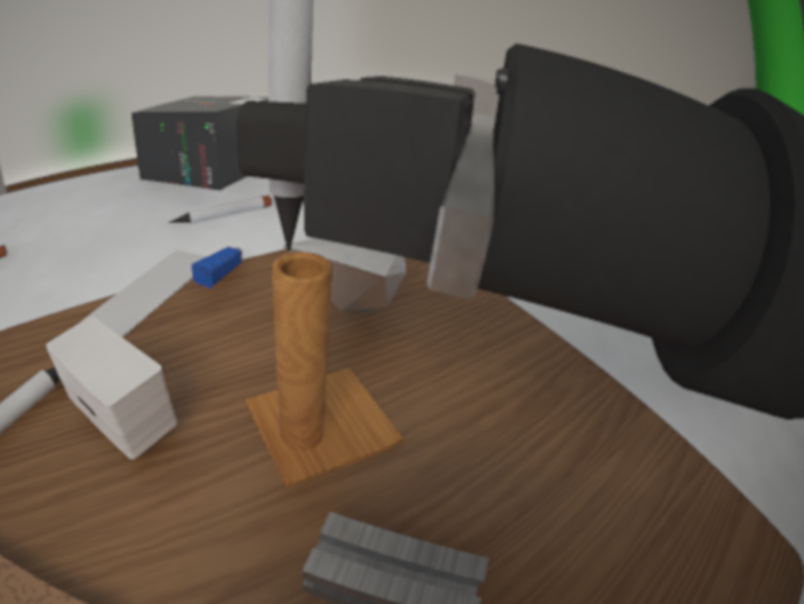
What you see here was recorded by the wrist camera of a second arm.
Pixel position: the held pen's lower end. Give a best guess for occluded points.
[288, 250]

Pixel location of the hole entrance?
[302, 265]

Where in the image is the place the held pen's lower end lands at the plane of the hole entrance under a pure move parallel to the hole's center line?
[288, 257]

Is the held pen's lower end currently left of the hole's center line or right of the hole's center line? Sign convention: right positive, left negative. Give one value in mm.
-3.7

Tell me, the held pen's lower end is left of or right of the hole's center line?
Left

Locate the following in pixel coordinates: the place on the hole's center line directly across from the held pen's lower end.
[302, 258]

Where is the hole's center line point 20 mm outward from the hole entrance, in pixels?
[302, 195]

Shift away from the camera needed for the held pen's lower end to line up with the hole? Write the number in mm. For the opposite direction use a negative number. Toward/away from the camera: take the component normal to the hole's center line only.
-4.5

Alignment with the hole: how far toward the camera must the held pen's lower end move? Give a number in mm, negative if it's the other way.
4.5

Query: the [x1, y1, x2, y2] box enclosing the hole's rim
[281, 255, 323, 276]

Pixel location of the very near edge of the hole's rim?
[302, 276]
